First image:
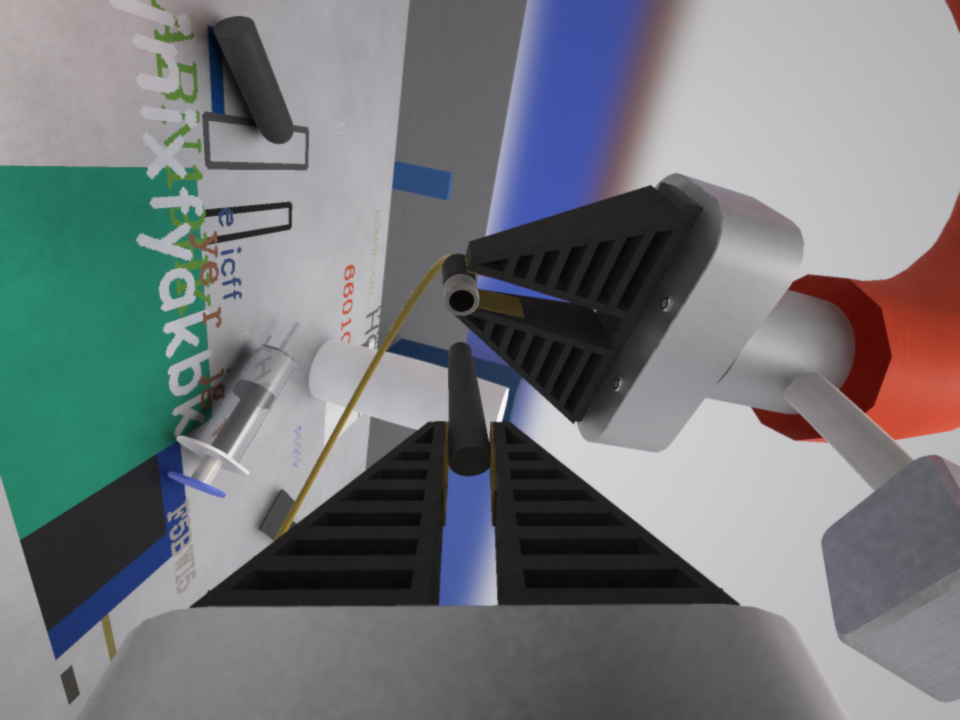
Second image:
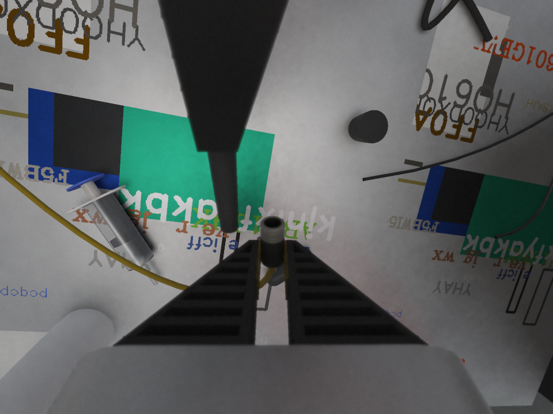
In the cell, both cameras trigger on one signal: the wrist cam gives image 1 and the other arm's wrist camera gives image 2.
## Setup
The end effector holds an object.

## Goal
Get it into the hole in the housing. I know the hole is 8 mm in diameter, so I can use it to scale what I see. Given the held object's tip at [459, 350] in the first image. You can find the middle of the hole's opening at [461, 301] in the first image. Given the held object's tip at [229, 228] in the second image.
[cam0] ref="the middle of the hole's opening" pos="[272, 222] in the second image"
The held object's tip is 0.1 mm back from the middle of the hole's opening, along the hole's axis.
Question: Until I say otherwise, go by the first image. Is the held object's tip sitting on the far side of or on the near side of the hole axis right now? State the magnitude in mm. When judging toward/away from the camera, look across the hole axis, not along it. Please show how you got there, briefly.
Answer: The first image: tip at [459, 350], hole at [461, 301]
The second image: tip at [229, 228], hole at [272, 222]
Let g be the gap along the axis, d the offset away from the first image's camera, and s the offset to the right in the first image
s ≈ -2.3 mm
In the first image it looks 16.5 mm out along the axis: 0.5 g + 0.87 d + 0.01 s = 16.5
In the second image it looks -2.5 mm out along the axis: 0.8 g - 0.21 d - 0.56 s = -2.5
Solving: g = 0.2 mm, d = 18.9 mm
=> 18.9 mm to the far side

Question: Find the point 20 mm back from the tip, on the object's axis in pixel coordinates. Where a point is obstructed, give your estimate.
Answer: [463, 389]

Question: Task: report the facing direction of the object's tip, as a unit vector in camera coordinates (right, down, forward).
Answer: [-0.09, -0.60, 0.79]

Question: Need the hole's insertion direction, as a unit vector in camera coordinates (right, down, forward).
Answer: [-0.09, -0.60, 0.79]

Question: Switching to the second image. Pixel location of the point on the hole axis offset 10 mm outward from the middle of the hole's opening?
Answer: [272, 203]

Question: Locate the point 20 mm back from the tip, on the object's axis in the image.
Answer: [225, 187]

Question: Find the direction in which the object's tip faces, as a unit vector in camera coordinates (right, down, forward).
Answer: [-0.02, 0.84, 0.55]

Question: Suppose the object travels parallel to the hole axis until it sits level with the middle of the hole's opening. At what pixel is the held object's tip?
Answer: [229, 228]

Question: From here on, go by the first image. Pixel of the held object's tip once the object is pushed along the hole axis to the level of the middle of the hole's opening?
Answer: [459, 350]

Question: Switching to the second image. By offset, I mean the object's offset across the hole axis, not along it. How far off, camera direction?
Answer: 2.6 mm too close to the camera.

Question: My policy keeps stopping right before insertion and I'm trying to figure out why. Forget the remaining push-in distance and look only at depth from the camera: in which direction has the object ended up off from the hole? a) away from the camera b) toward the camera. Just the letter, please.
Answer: b
